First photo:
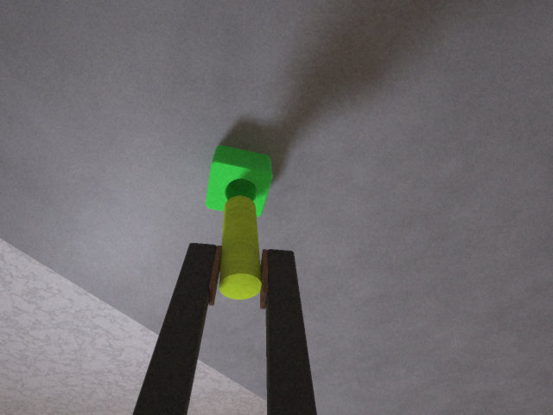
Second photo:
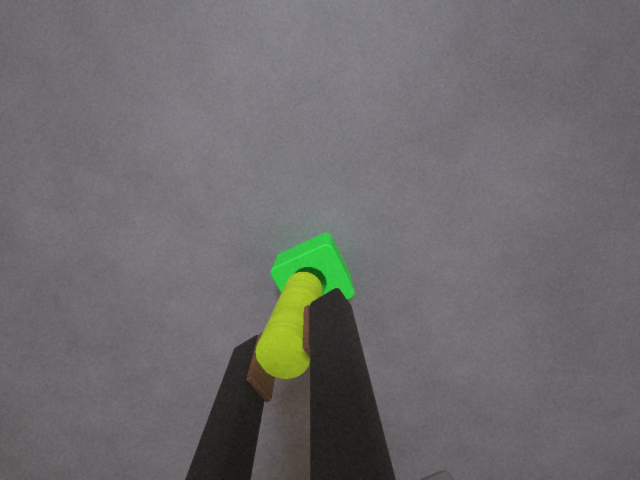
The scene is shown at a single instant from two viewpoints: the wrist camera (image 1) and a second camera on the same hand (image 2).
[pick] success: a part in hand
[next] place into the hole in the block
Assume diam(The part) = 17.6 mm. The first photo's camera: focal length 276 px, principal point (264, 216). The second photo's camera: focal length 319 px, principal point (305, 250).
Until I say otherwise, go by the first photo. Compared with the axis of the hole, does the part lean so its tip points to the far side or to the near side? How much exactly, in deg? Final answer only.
3.2 degrees to the near side
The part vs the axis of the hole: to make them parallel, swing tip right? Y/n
Yes
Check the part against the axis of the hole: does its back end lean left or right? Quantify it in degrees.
2.8 degrees right
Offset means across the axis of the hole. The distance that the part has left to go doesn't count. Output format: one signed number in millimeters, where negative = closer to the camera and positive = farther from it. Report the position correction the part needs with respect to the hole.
-3.2
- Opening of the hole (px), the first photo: (241, 192)
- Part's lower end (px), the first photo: (240, 208)
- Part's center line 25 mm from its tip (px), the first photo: (240, 240)
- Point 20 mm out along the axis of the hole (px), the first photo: (239, 212)
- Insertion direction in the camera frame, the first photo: [-0.03, -0.59, 0.81]
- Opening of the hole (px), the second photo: (308, 284)
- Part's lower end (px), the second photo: (303, 289)
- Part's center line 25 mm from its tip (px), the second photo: (295, 314)
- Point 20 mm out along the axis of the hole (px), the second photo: (306, 302)
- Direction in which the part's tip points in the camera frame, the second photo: [0.12, -0.29, 0.95]
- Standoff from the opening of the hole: 11.7 mm
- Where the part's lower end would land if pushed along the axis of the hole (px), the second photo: (305, 279)
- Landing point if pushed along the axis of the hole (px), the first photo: (240, 197)
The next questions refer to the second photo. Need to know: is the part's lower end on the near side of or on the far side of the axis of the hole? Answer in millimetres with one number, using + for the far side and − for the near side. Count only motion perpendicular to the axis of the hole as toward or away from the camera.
-2.5
